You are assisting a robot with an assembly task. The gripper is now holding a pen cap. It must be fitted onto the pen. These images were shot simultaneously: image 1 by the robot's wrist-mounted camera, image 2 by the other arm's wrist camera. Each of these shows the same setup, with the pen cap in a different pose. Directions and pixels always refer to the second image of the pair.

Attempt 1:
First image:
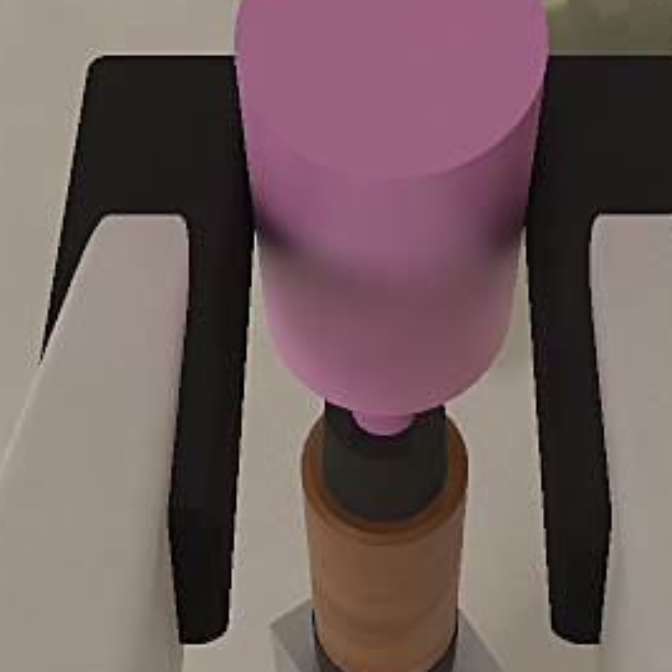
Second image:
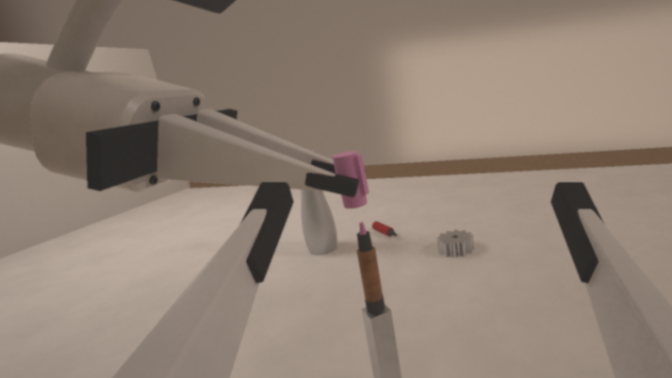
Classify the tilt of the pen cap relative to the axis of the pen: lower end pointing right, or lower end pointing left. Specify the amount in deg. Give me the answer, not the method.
Right, 2.6°
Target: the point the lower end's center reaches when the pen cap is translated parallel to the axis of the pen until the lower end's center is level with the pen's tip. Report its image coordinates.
(359, 223)

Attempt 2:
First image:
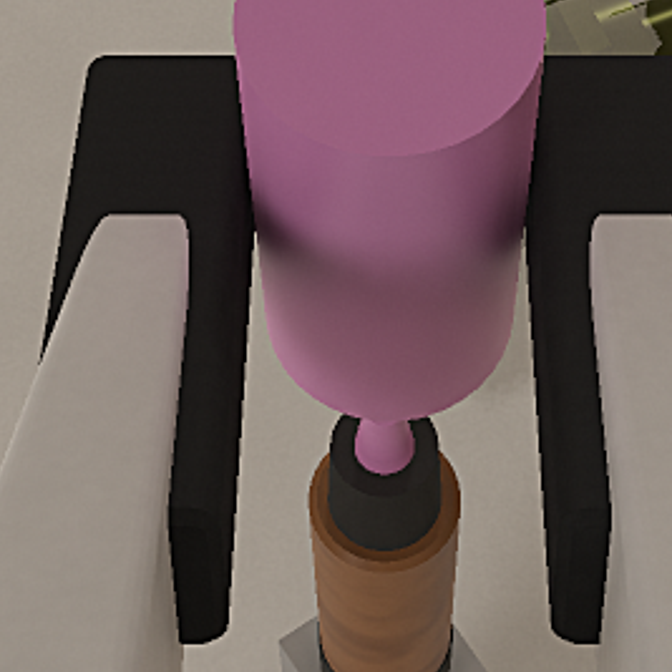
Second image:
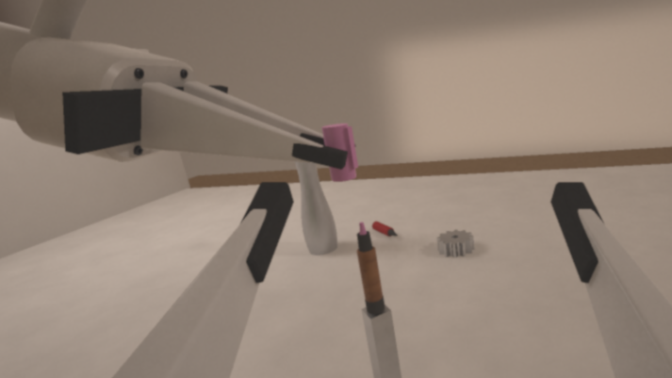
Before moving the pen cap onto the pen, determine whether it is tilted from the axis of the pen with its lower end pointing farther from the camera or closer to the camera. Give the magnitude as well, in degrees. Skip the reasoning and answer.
0.0°
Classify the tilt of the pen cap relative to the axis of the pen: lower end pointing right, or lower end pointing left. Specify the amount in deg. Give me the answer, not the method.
0.0°
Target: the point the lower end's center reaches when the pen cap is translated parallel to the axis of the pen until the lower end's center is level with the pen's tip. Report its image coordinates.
(352, 223)

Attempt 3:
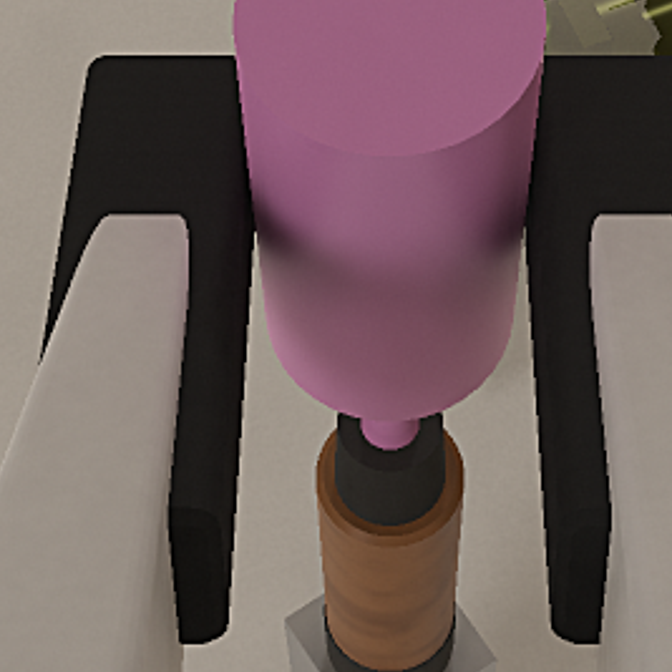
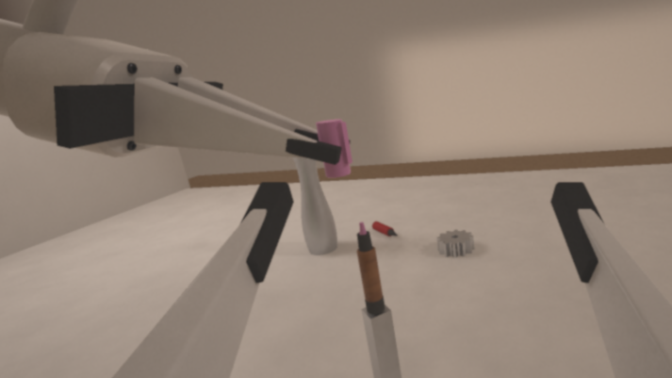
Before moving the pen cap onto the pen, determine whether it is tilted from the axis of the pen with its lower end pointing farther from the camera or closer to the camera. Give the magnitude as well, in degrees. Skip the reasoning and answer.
0.0°
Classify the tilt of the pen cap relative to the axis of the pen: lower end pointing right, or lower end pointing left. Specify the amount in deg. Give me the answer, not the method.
0.0°
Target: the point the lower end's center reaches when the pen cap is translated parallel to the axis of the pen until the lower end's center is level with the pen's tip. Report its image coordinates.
(347, 224)

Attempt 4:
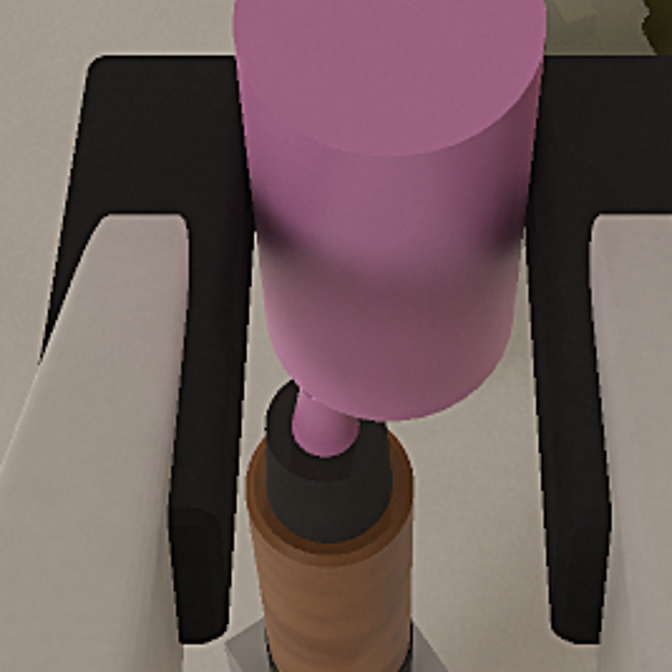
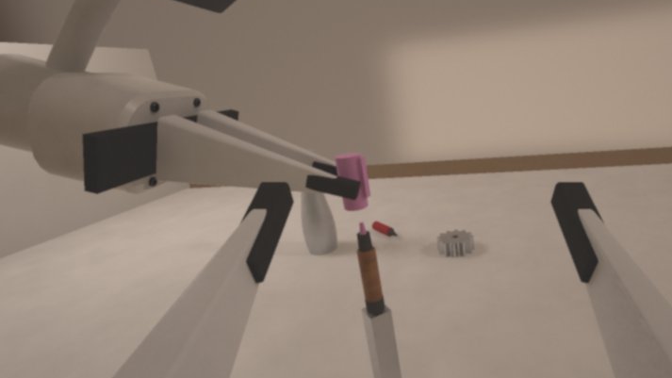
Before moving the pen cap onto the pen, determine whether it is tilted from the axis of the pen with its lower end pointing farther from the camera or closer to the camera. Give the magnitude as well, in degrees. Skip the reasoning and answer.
0.0°
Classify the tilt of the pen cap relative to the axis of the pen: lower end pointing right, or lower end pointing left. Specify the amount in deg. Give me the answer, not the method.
0.0°
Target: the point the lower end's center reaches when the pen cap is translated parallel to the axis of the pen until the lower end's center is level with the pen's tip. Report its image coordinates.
(359, 225)
